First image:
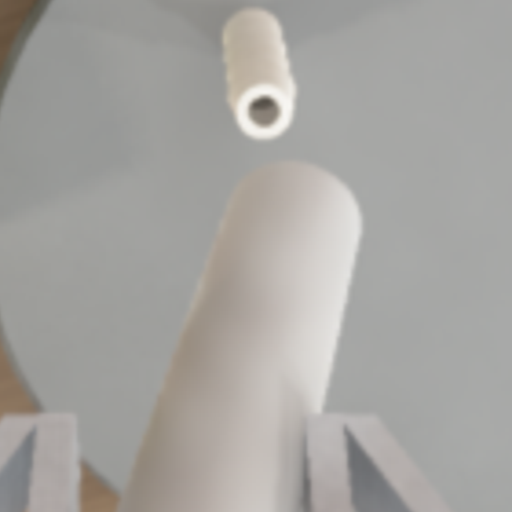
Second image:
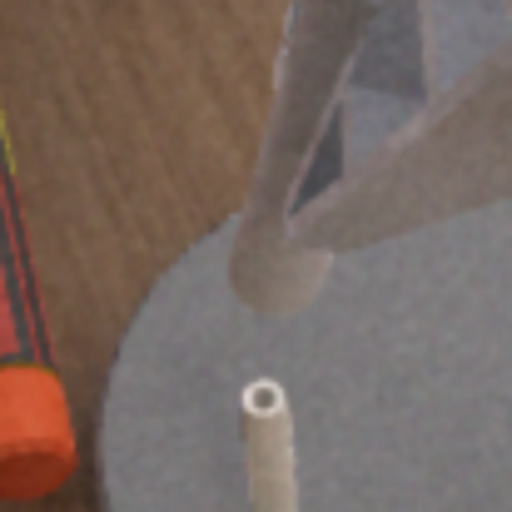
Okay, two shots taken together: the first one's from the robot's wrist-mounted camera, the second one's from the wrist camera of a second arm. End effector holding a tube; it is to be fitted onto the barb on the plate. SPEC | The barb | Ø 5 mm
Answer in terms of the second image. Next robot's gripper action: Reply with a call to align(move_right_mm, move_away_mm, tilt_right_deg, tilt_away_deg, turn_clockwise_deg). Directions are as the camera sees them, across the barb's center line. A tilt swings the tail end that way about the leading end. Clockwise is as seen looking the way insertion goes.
align(-2.0, -1.1, -10, 12, 0)
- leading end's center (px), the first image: [294, 218]
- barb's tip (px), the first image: [264, 111]
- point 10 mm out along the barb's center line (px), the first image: [270, 152]
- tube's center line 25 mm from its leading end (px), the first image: [222, 465]
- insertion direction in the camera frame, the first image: [0.00, -0.32, 0.95]
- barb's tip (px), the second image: [263, 398]
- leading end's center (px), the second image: [274, 274]
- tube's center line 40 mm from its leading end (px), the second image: [354, 33]
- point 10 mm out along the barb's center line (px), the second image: [257, 337]
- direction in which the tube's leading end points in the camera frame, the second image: [-0.17, 0.37, 0.92]
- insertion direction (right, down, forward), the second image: [0.03, 0.54, 0.84]
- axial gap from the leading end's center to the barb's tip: 18 mm
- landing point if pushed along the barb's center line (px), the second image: [284, 386]
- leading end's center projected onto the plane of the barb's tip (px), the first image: [279, 138]
